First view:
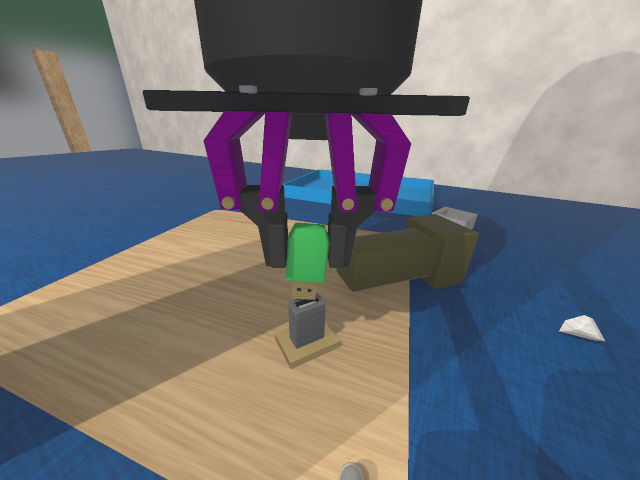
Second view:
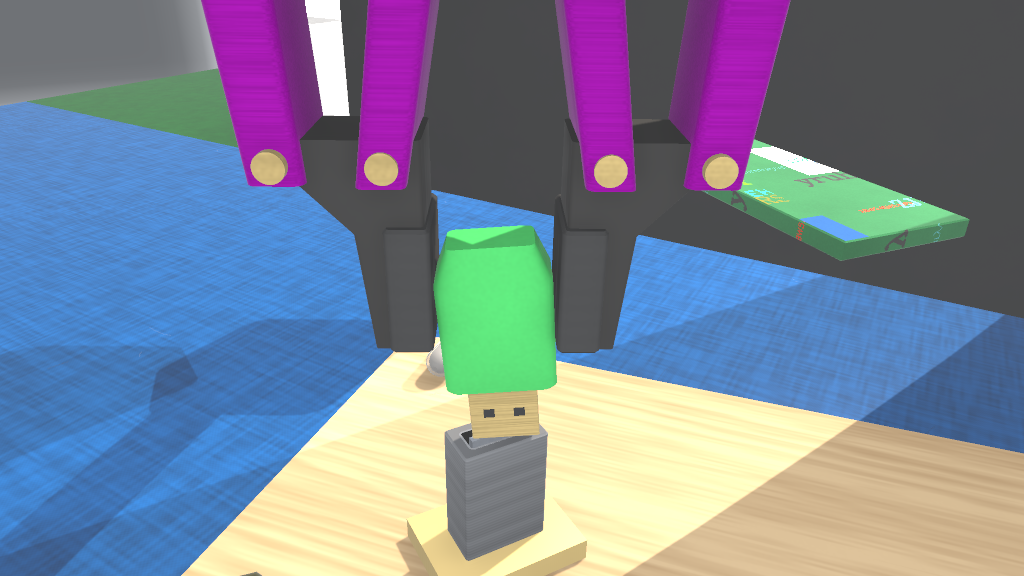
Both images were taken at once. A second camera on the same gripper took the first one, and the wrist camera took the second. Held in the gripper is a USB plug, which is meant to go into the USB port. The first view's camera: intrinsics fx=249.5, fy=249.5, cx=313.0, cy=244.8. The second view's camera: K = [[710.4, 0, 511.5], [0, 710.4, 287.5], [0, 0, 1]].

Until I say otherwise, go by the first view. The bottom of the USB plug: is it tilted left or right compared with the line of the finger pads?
Left
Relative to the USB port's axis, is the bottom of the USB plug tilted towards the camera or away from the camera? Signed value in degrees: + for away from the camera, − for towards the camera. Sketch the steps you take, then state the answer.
If it were straight, the USB plug would be seen about 52° from end-on
It's seen about 54° from end-on
Its tail end leans 54 - 52 = 2° away from the camera, so its bottom points towards the camera
=> -2
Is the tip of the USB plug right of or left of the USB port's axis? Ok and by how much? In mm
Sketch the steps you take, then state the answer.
Bottom at (303, 296), USB port at (307, 301)
Gap along the axis ≈ 1.9 mm
Pushed straight in, it lands at (303, 299)
Its miss has a component of 3.5 px left
Scale that way ≈ 1.96 px/mm
Offset = 3.5 / 1.96 = 1.8 mm
=> Left, 1.8 mm
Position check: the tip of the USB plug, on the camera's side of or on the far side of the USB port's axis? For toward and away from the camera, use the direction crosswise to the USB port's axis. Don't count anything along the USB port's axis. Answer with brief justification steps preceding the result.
The first view: bottom at (303, 296), USB port at (307, 301)
The second view: bottom at (506, 429), USB port at (496, 431)
Let g be the gap along the axis, d the offset away from the first view's camera, and s the offset to the right in the first view
s ≈ -1.8 mm
In the first view it looks 2.6 mm out along the axis: 0.77 g + 0.64 d + 0.01 s = 2.6
In the second view it looks 0.4 mm out along the axis: 0.79 g - 0.62 d - 0.01 s = 0.4
Solving: g = 1.9 mm, d = 1.8 mm
=> Far side
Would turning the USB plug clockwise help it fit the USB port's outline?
No.
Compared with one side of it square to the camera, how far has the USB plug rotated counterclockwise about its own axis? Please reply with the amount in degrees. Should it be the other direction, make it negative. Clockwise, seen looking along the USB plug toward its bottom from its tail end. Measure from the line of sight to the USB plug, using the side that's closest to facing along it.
2
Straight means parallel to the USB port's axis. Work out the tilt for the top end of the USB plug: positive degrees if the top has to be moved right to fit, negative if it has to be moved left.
-4°
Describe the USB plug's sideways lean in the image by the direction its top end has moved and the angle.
Right, 4°
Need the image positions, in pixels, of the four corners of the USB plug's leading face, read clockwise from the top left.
(291, 293), (315, 294), (315, 300), (291, 298)
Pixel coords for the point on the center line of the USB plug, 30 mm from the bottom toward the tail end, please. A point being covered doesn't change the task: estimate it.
(308, 243)
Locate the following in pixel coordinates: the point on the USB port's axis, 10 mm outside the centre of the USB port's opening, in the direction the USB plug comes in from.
(307, 285)
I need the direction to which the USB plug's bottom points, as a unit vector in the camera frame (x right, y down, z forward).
[-0.09, 0.91, 0.41]
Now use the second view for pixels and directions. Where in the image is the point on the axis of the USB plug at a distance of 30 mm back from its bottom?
(494, 284)
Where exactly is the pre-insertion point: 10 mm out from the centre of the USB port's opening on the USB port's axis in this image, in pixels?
(496, 386)
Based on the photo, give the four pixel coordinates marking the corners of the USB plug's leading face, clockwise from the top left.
(473, 423), (538, 419), (539, 435), (472, 439)
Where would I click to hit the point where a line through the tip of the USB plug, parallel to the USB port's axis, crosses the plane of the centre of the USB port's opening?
(506, 437)
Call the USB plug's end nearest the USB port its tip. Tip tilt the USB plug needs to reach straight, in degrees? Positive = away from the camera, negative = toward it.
-2°
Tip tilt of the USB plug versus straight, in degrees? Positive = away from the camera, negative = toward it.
+2°
